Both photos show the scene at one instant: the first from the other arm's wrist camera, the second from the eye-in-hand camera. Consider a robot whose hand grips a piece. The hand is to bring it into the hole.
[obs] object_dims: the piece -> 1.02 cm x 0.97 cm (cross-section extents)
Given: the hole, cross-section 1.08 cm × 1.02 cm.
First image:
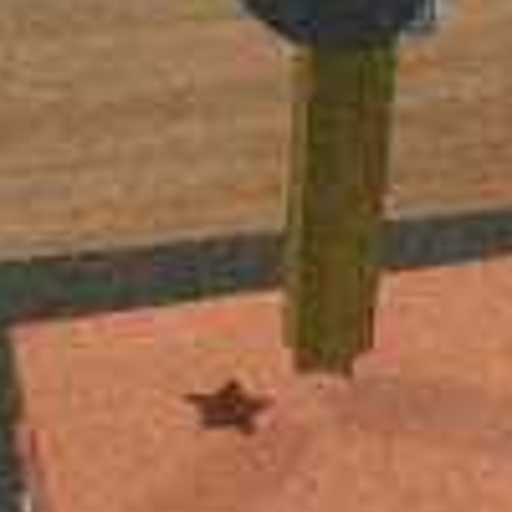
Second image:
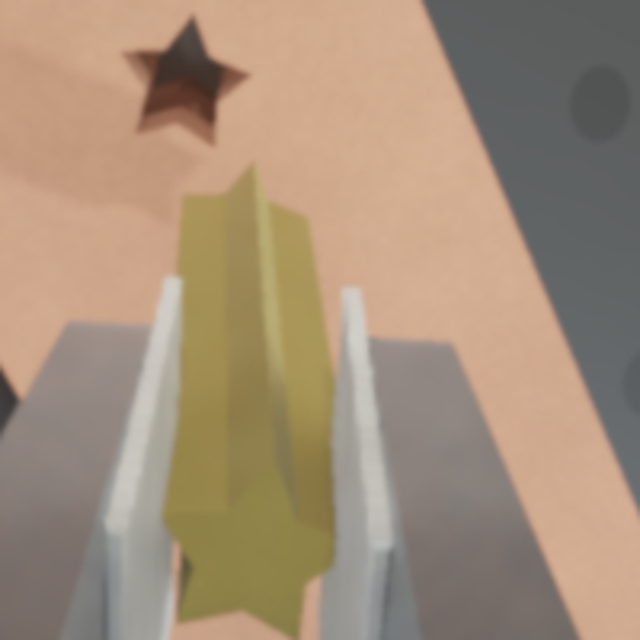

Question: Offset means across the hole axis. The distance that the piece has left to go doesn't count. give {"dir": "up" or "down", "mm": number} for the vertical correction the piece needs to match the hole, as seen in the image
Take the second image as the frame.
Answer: {"dir": "up", "mm": 9.8}
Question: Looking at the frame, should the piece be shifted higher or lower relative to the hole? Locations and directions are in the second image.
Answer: Higher
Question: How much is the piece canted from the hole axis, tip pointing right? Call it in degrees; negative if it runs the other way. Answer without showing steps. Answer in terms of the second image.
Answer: -1.8
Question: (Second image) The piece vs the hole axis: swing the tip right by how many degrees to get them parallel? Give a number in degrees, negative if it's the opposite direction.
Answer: 1.8
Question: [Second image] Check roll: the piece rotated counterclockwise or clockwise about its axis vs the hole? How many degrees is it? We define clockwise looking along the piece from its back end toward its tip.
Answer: clockwise, 1.1 degrees
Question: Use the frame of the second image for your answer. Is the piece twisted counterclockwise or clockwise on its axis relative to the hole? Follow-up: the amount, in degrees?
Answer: clockwise, 1.1 degrees
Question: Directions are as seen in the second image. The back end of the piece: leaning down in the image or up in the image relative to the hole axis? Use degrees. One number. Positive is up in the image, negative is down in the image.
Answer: -1.4
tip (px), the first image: (325, 354)
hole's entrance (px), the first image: (228, 408)
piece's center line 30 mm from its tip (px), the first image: (340, 121)
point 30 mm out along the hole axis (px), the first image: (227, 186)
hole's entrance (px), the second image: (183, 85)
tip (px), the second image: (241, 225)
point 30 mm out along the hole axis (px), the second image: (158, 173)
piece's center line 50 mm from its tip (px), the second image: (251, 504)
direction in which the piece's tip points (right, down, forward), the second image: [-0.02, -0.49, 0.87]
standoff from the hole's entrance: 5.8 mm
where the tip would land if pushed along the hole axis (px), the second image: (242, 207)
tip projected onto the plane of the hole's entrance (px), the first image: (324, 394)
